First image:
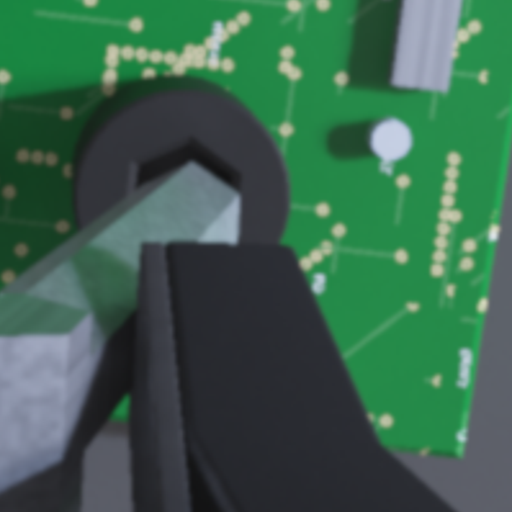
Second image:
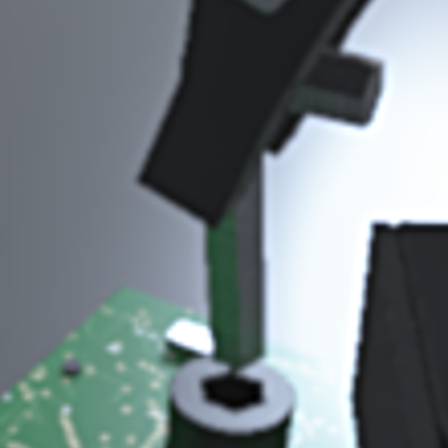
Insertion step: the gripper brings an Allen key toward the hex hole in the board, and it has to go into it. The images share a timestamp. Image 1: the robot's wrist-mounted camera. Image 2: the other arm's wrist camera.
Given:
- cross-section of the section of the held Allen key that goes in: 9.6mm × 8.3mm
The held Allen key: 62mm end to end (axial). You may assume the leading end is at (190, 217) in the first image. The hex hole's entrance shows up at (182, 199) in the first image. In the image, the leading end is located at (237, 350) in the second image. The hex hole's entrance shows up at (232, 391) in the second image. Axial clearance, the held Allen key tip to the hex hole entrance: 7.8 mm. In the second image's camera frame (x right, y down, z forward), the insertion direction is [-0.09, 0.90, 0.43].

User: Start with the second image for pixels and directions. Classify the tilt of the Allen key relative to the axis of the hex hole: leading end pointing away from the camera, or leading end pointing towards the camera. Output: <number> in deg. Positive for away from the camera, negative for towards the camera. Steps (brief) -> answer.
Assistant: Leading end at (237, 350)
20 mm back along its center line: (234, 258)
If it were straight, that would be at (251, 238)
The difference has a component of 17.6 px towards the camera
At about 3.73 px/mm, that's 17.6 / 3.73 = 4.7 mm
Its rear end leans asin(4.7 / 20) = 14° that way, so its leading end points away from the camera
So: 14
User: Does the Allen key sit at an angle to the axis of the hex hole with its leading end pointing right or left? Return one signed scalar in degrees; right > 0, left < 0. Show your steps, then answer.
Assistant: Leading end at (237, 350)
20 mm back along its center line: (234, 258)
If it were straight, that would be at (251, 238)
The difference has a component of 14.2 px left
At about 6.98 px/mm, that's 14.2 / 6.98 = 2.0 mm
Its rear end leans asin(2.0 / 20) = 6° that way, so its leading end points right
So: 6
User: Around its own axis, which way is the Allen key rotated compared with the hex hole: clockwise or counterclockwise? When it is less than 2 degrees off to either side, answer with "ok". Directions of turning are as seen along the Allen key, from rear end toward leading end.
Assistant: counterclockwise
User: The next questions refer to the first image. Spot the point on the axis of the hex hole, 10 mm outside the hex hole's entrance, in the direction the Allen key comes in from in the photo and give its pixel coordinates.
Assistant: (192, 222)
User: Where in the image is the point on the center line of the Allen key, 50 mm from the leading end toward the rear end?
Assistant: (31, 372)
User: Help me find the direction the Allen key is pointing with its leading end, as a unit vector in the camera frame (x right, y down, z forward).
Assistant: [0.23, -0.08, 0.97]
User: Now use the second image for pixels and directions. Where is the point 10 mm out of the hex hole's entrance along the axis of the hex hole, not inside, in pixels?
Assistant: (239, 338)
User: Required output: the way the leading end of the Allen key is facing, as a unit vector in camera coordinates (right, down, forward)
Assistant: [0.04, 0.78, 0.63]
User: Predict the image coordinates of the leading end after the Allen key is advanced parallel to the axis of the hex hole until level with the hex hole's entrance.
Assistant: (232, 391)
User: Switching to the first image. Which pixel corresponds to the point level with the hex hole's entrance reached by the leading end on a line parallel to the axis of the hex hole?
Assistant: (182, 198)
